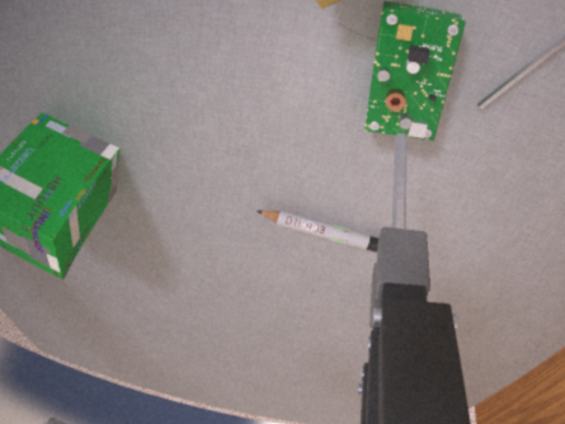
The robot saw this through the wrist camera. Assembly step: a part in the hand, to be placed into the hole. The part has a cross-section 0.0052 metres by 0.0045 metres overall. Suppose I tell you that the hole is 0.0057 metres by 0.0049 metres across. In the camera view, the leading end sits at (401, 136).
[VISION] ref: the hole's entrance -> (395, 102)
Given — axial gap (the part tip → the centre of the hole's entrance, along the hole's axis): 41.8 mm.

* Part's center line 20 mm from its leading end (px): (400, 172)
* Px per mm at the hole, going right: 1.9
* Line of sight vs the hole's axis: 26 degrees
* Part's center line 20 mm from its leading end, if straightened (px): (401, 162)
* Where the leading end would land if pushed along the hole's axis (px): (400, 95)
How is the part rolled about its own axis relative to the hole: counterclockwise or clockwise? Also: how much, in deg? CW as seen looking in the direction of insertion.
Can't tell exactly from this view: probably between 4 degrees clockwise and 30 degrees counterclockwise. I'd look again from closer, or from another side.
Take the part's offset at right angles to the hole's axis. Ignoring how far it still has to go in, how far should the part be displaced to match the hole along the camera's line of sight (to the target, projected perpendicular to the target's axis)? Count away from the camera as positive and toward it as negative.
+4 mm
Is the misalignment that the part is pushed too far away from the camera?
No
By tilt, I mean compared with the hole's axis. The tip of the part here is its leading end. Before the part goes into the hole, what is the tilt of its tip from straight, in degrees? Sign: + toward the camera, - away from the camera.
+16°
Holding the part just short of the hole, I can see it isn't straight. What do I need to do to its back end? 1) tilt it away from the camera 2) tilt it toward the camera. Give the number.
2
